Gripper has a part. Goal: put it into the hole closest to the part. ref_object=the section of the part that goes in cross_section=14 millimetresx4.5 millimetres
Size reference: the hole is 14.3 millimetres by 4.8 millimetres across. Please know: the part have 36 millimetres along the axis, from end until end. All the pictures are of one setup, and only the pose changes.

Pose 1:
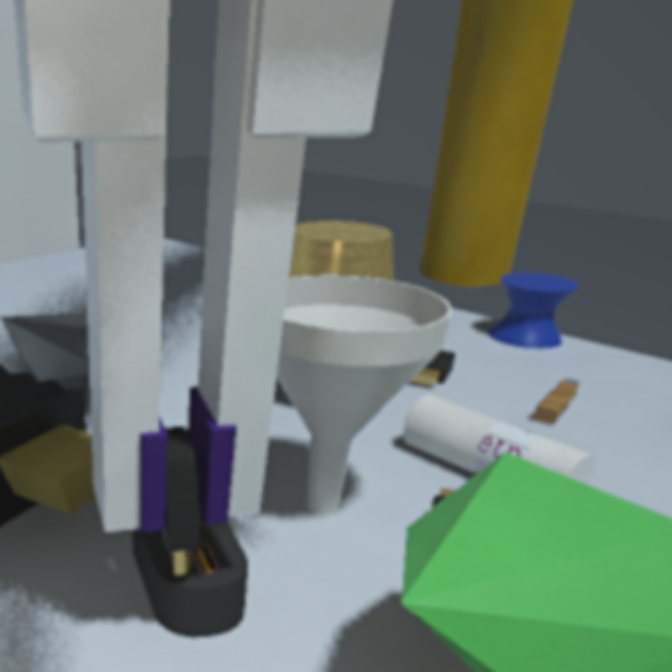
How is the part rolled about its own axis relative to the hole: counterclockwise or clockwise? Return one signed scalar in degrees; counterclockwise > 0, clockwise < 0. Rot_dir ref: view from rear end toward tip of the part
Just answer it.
-5.6
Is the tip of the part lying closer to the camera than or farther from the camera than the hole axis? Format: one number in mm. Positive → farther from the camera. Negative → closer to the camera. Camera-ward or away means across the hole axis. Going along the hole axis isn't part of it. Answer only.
-6.9

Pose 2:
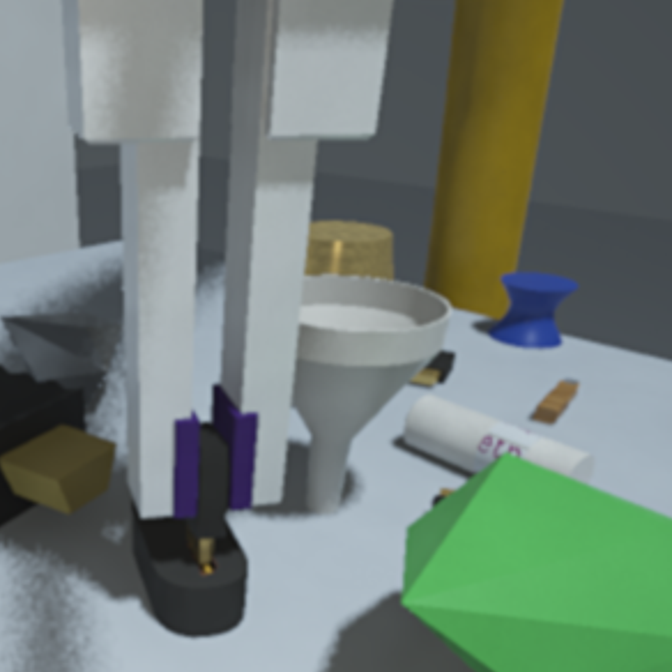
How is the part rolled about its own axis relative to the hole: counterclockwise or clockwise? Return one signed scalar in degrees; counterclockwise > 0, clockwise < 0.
0.0
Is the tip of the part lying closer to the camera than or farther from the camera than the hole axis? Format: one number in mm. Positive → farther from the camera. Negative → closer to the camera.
2.4

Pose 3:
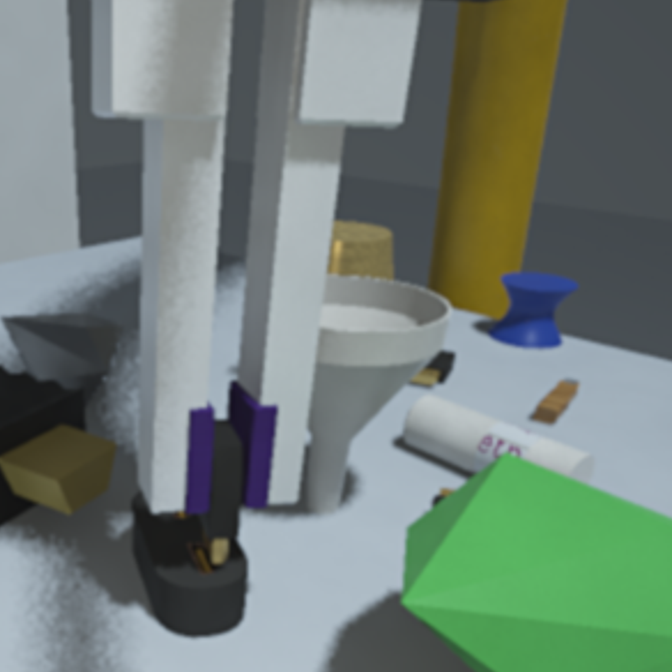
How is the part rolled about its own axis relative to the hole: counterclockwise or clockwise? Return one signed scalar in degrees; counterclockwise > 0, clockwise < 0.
-3.8
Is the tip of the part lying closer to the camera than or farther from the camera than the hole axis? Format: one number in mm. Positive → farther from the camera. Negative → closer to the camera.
-0.3

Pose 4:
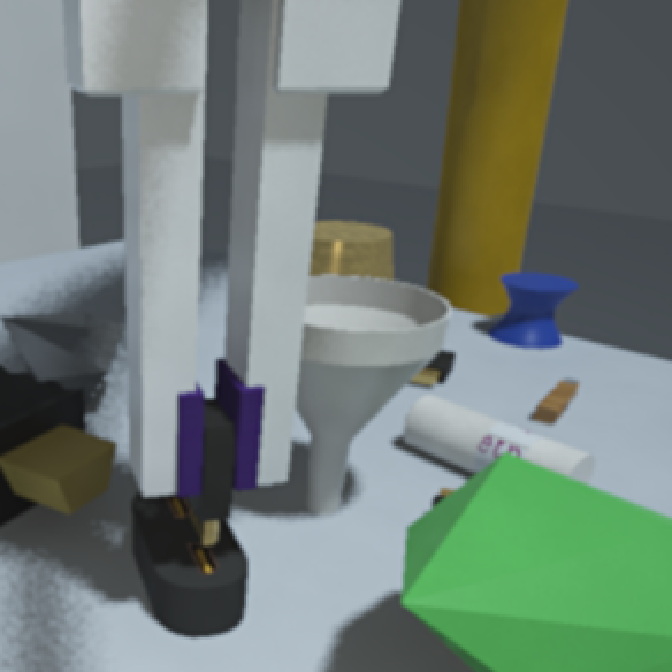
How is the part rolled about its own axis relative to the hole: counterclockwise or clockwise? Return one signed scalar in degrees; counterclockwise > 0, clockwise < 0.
0.0
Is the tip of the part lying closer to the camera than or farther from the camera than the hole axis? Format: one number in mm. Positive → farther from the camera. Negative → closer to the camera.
0.0

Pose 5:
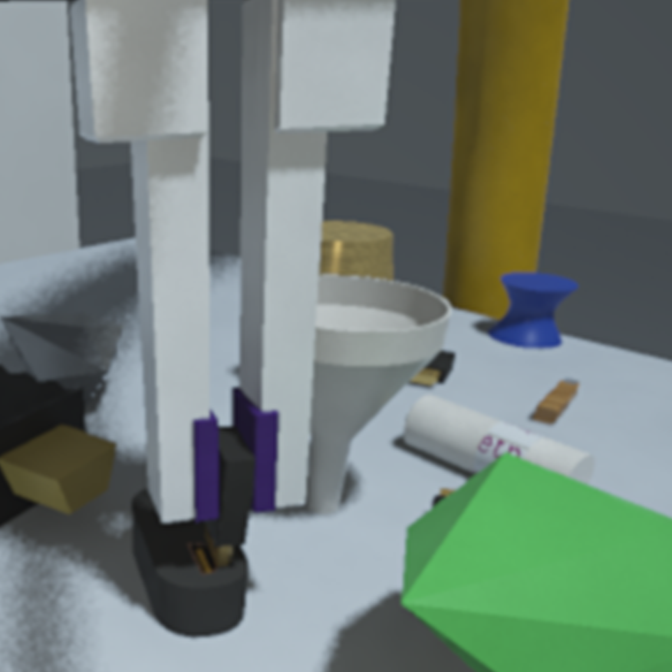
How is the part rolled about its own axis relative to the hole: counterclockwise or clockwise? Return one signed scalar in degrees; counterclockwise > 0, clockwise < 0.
-0.5
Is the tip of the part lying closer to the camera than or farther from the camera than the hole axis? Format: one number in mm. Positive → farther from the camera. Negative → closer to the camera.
2.7

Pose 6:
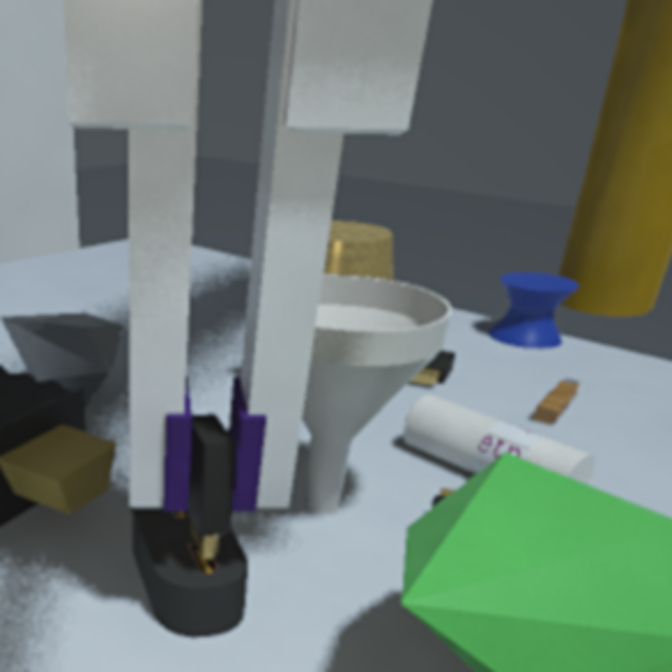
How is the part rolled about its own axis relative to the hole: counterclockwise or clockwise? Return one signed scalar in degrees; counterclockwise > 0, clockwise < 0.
0.0
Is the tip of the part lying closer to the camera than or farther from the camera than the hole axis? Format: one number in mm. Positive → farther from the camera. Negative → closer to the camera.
-0.1

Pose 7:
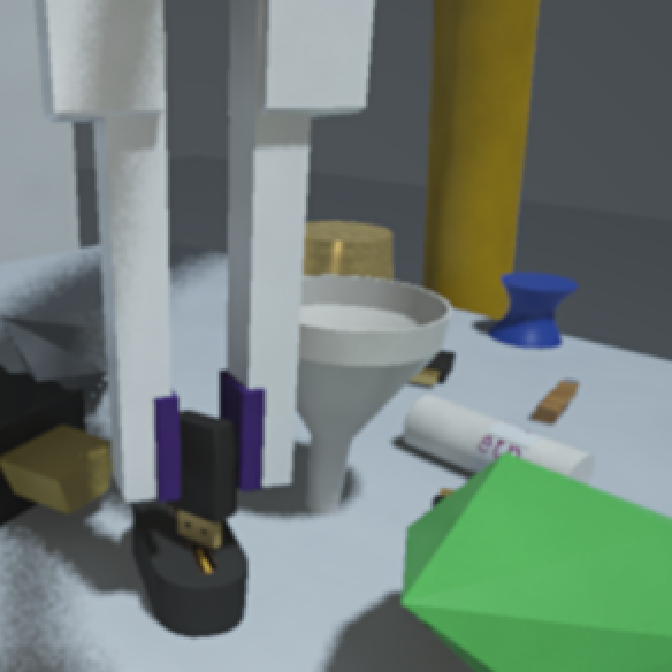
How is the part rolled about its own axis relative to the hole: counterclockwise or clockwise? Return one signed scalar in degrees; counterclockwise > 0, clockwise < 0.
31.8
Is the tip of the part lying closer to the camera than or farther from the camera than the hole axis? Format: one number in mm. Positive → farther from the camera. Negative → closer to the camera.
4.2

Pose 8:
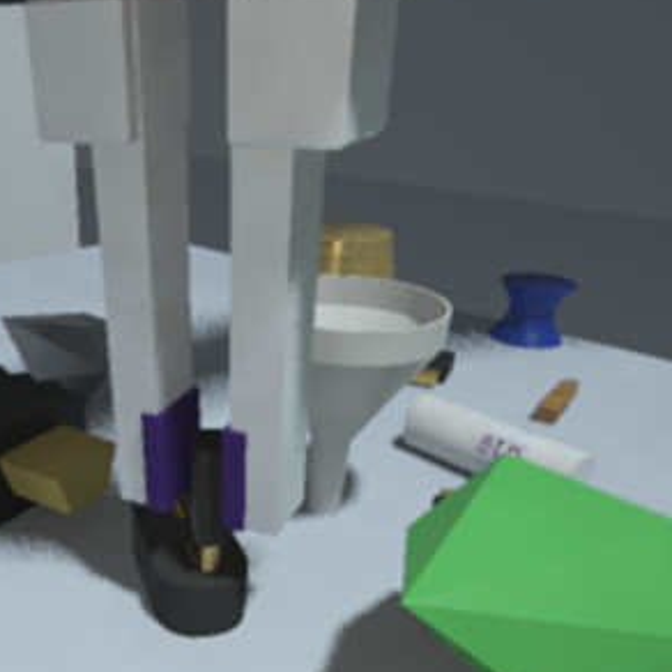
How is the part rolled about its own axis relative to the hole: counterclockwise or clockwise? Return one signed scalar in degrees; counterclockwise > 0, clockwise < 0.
-10.4
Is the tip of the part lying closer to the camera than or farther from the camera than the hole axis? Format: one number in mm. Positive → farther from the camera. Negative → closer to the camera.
-1.0
